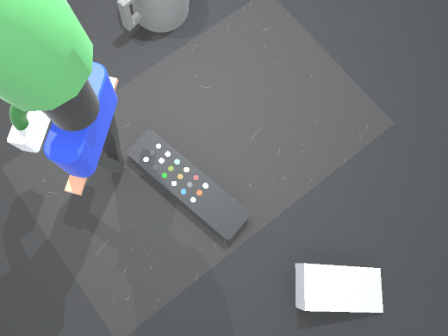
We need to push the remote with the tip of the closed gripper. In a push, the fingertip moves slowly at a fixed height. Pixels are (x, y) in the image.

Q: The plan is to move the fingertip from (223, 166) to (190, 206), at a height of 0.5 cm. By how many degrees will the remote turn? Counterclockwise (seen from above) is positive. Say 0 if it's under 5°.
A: -33
